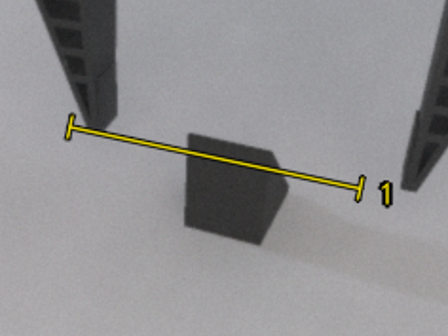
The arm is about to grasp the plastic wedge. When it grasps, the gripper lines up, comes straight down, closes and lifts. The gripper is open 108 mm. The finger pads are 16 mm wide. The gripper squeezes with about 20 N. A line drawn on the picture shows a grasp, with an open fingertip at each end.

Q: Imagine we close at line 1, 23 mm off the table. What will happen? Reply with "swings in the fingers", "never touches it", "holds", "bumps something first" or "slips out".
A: holds
